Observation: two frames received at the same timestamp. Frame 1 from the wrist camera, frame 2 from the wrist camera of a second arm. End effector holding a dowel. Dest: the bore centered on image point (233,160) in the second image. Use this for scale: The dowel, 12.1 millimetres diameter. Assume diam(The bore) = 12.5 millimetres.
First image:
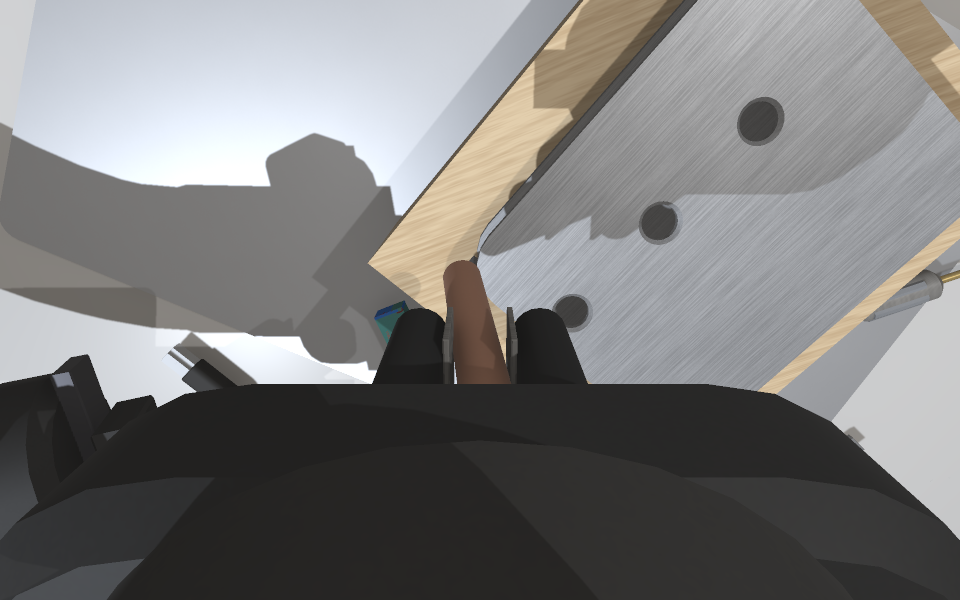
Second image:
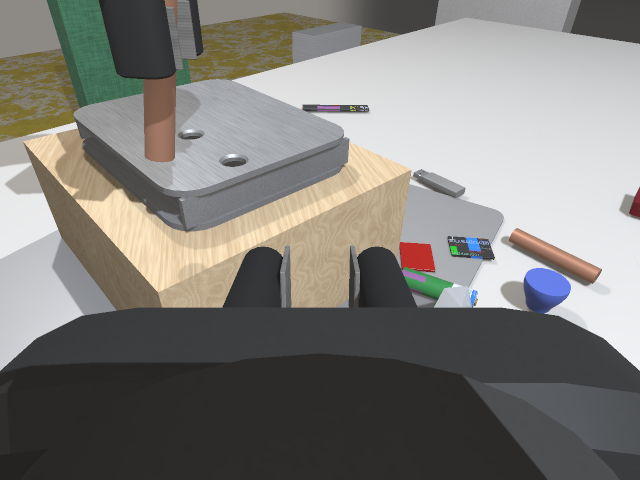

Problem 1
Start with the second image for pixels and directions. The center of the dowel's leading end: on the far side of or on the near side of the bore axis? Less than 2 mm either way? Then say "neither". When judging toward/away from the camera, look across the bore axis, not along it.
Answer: near side
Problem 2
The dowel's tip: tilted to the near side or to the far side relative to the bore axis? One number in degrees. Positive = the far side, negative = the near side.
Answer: -3
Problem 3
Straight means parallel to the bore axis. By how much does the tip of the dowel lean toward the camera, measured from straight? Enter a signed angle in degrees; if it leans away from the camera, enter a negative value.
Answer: 3°
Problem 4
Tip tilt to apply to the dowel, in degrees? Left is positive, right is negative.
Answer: -10°
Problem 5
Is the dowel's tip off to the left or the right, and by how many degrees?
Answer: The left, 10°
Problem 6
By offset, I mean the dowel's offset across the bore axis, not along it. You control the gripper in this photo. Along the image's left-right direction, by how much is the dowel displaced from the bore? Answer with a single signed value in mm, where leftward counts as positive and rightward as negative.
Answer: +33.2 mm
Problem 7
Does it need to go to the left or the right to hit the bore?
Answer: right
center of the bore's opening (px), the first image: (572,313)
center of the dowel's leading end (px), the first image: (461,277)
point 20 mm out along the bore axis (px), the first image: (581,335)
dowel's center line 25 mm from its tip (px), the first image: (470,316)
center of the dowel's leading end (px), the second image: (159,156)
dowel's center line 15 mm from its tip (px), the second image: (159,122)
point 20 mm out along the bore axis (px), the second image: (230,123)
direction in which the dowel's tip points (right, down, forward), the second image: [-0.18, 0.85, 0.50]
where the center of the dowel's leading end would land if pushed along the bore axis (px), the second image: (168,195)
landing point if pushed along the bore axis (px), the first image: (463,261)
